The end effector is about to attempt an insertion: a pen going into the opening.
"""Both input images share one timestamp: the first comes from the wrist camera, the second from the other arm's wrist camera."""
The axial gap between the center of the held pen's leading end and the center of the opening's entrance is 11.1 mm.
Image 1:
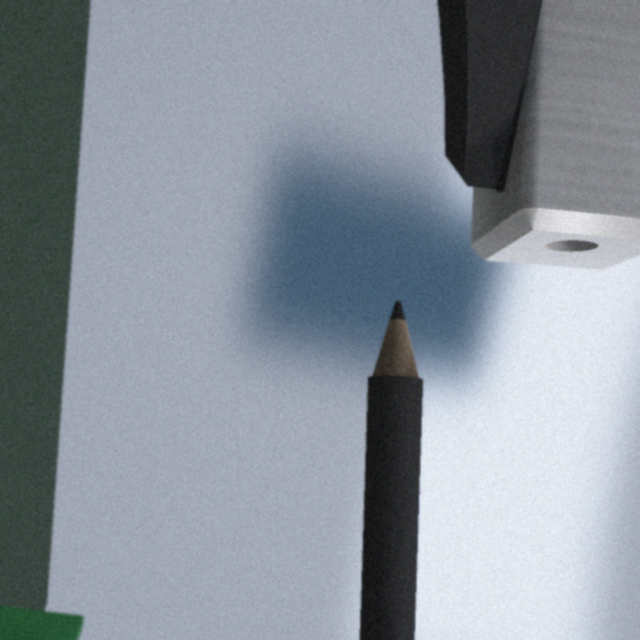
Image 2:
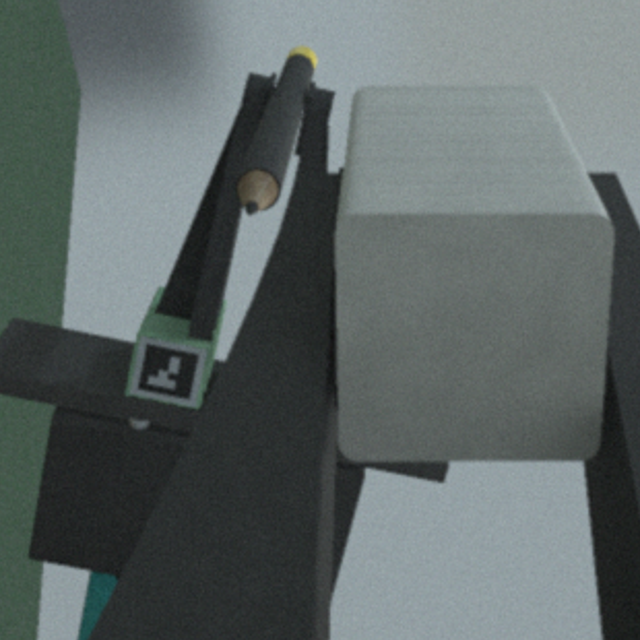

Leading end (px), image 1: [398, 301]
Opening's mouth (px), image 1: [571, 246]
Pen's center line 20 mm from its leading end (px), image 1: [393, 447]
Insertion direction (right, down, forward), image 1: [0.03, -1.00, -0.06]
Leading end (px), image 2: [249, 213]
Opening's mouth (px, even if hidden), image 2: [435, 202]
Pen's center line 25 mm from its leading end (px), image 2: [267, 160]
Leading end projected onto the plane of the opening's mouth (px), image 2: [238, 247]
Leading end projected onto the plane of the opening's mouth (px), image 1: [400, 218]
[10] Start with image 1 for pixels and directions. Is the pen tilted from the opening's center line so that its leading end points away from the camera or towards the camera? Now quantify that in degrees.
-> 3 degrees away
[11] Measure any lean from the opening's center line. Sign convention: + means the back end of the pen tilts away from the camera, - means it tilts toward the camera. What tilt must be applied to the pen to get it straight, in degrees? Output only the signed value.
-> +3
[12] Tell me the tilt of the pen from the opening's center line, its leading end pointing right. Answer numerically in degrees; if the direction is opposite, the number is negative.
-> 0
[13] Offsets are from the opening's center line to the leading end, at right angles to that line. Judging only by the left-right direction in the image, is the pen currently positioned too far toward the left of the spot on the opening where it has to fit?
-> Yes
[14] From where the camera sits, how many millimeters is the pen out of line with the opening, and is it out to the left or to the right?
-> 25 mm, to the left
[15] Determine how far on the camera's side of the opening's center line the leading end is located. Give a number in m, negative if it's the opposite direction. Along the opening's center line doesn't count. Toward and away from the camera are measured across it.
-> 0.015
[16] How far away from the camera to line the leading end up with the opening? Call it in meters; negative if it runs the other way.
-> 0.015
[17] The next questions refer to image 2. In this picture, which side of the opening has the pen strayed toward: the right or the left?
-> It has strayed toward the left.
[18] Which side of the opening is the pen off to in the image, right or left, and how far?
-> Left, 27 mm
